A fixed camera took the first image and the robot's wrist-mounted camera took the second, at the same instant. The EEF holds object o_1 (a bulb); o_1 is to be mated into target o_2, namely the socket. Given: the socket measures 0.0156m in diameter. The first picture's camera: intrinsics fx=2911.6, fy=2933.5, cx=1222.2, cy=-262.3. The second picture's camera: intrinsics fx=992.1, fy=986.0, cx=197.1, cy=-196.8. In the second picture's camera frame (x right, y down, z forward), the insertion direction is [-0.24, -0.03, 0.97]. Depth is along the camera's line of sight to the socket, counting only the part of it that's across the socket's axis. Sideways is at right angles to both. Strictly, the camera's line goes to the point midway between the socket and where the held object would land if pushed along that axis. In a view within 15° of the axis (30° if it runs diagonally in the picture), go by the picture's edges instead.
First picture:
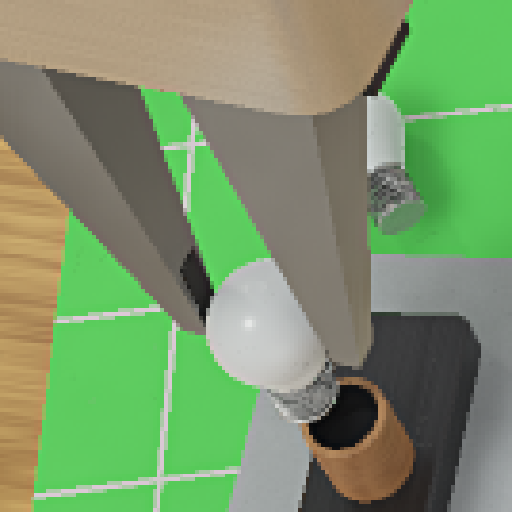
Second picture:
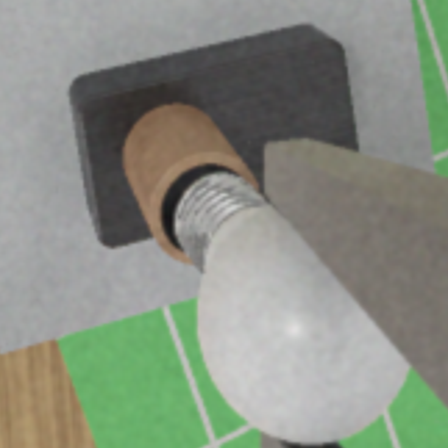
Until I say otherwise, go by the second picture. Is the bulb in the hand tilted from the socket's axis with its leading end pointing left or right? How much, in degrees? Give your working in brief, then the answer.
Leading end at (215,215)
30 mm back along its center line: (303,314)
If it were straight, that would be at (279,320)
The difference has a component of 24.1 px right
At about 8.22 px/mm, that's 24.1 / 8.22 = 2.9 mm
Its back end leans asin(2.9 / 30) = 6° that way, so its leading end points left
Final answer: left, 6°
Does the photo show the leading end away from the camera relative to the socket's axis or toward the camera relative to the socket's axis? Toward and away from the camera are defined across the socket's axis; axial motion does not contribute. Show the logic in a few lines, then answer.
The second picture: leading end at (215,215), socket at (206,209)
The first picture: leading end at (307,396), socket at (343,416)
Let g be the gap along the axis, d the offset away from the second picture's camera, and s the offset to the right in the second picture
s ≈ 0.8 mm
In the second picture it looks 1.5 mm out along the axis: 0.47 g + 0.88 d = 1.5
In the first picture it looks 8.0 mm out along the axis: 0.49 g - 0.3 d + 0.82 s = 8.0
Solving: g = 12.1 mm, d = -4.7 mm
Final answer: toward
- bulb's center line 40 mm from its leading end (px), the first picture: (261,297)
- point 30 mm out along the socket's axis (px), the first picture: (306,358)
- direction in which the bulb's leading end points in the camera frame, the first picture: [0.01, 0.68, 0.73]
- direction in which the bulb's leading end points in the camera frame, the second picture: [-0.35, -0.02, 0.94]
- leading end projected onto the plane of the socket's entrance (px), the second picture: (196,184)
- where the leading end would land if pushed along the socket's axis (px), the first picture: (321,419)
